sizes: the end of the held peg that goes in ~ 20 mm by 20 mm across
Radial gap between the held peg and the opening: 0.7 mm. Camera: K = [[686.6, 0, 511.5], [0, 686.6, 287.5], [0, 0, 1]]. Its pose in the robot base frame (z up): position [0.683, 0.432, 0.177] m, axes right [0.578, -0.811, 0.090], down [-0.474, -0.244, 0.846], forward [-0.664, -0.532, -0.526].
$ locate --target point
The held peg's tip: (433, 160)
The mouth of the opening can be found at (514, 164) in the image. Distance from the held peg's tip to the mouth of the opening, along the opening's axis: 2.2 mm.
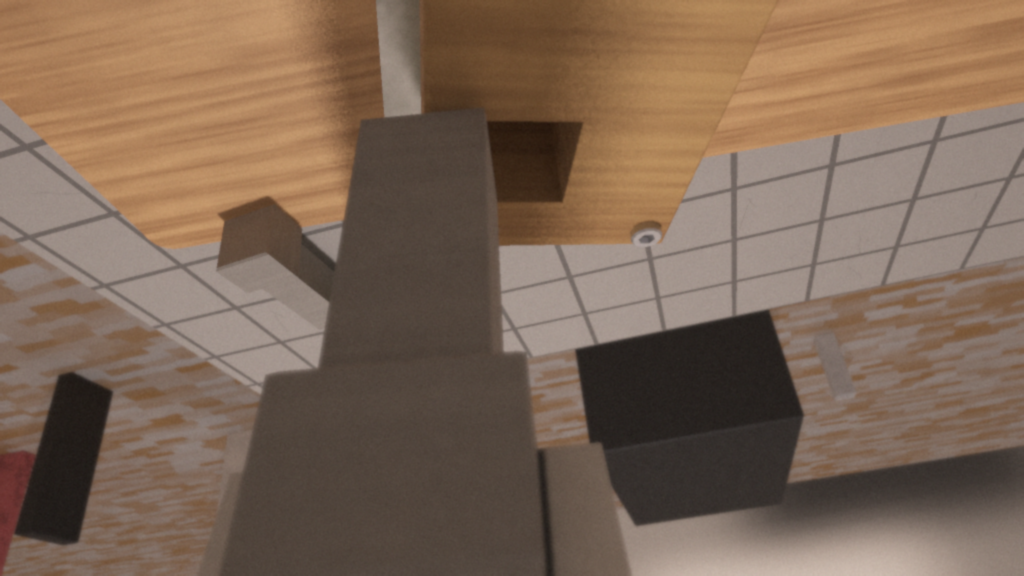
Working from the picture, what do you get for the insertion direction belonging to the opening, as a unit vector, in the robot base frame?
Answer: [0.00, 0.00, -1.00]

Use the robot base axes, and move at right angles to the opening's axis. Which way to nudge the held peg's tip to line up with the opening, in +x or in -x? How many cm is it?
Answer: +x, 0.4 cm
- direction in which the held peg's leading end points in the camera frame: [-0.04, -0.75, 0.66]

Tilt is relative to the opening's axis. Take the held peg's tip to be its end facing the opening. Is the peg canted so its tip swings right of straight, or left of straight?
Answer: Right

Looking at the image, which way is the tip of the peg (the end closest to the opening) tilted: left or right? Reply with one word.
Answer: right
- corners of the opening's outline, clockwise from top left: (457, 120), (583, 121), (562, 202), (453, 202)

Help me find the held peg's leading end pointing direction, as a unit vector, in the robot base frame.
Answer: [-0.11, -0.13, -0.98]

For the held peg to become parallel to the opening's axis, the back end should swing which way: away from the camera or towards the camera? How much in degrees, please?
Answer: away, 10°

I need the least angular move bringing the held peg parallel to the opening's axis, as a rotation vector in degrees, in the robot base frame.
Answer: [8, -6, 0]

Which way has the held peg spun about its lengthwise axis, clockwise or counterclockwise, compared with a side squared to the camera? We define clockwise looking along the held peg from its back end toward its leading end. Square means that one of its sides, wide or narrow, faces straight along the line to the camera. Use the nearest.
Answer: counterclockwise
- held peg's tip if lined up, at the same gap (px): (515, 174)

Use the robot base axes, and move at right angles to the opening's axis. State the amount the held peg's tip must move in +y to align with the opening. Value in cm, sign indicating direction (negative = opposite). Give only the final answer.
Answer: -1.5

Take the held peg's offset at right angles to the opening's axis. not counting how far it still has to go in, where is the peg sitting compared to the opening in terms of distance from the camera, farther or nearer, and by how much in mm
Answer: nearer, 5 mm

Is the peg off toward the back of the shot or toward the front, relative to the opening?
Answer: Toward the front

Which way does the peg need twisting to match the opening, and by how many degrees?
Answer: Clockwise, 10°

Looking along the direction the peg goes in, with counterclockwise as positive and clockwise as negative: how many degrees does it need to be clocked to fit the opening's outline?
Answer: -10°
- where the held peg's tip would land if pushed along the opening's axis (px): (432, 150)
